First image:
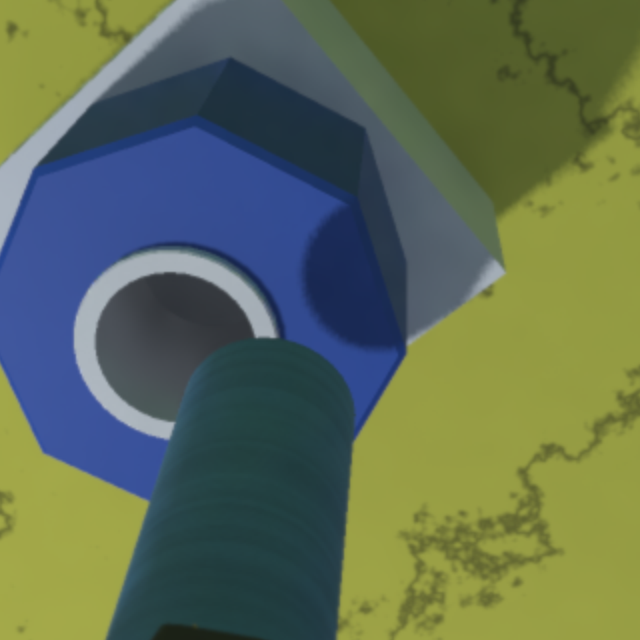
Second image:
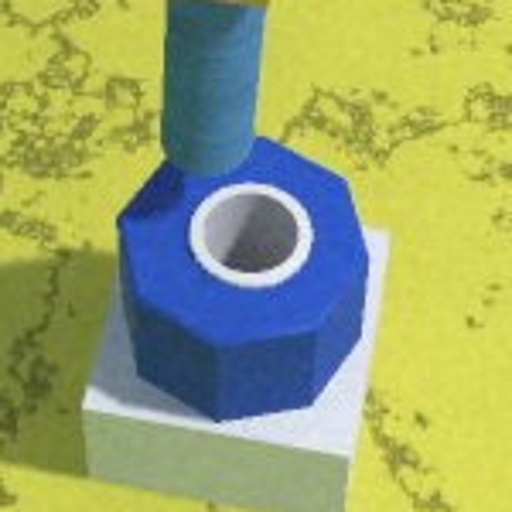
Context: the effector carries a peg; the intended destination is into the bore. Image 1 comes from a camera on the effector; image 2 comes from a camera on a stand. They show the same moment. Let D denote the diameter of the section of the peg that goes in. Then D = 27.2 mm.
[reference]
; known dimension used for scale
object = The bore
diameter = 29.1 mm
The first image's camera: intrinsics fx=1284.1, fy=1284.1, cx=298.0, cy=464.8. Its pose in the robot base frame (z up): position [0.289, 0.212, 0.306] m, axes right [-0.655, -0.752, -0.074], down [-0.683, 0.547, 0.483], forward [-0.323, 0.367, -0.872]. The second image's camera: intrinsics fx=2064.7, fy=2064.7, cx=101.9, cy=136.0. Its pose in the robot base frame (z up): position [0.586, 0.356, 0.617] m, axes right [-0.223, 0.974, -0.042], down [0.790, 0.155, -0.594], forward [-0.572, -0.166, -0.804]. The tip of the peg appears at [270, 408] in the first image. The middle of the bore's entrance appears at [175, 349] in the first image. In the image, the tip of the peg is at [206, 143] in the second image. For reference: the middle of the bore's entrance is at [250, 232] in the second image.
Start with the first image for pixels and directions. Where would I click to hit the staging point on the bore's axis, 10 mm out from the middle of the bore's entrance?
[166, 373]

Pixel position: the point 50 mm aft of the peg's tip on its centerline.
[230, 605]

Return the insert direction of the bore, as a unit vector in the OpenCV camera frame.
[0.07, -0.48, 0.87]

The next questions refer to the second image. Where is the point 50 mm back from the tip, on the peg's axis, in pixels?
[214, 32]

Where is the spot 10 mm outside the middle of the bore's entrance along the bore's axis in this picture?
[251, 213]

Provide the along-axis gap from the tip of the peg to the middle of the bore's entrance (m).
0.0261 m

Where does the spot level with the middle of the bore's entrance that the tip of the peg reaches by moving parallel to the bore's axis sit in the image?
[206, 194]

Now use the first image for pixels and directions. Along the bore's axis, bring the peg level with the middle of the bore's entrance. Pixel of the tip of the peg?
[283, 342]

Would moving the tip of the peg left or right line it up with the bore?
left

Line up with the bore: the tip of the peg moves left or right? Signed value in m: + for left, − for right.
+0.0179

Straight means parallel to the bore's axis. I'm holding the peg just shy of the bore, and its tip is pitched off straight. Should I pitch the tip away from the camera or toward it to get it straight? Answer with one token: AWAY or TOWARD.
AWAY

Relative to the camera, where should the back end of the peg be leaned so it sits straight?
Toward the camera

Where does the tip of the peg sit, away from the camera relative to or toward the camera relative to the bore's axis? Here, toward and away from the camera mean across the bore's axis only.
toward

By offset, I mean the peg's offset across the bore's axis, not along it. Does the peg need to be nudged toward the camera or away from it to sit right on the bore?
Away from it

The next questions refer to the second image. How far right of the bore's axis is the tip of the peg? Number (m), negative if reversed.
-0.0136

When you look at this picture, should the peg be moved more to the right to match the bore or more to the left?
right
